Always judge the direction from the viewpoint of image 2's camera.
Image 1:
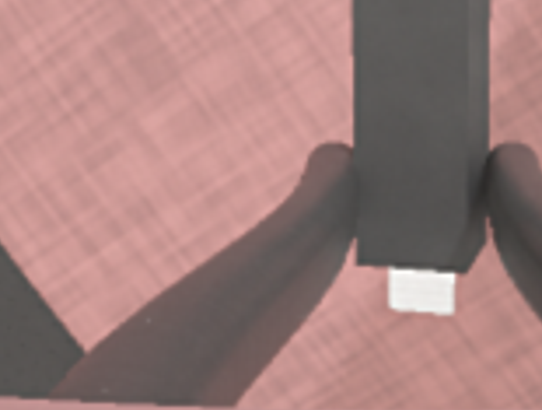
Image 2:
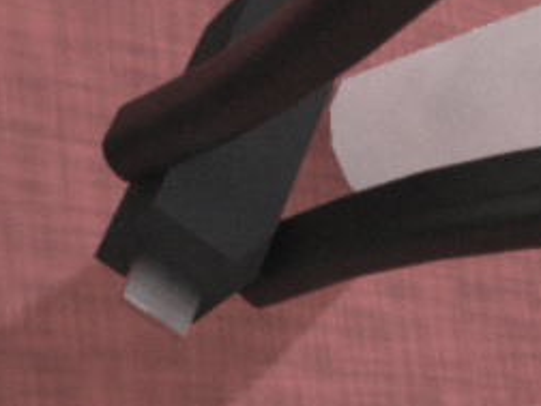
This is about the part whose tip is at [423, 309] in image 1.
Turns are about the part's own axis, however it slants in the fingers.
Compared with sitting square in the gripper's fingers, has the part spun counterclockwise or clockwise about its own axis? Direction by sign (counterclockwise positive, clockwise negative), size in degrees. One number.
14
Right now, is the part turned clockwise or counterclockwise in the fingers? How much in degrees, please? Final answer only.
14 degrees counterclockwise
